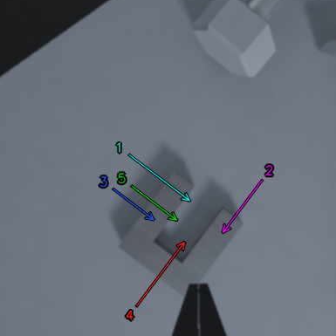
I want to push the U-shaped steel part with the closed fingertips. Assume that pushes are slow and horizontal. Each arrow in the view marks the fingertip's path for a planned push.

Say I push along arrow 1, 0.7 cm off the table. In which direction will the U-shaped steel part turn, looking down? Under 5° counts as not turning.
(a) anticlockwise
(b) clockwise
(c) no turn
b
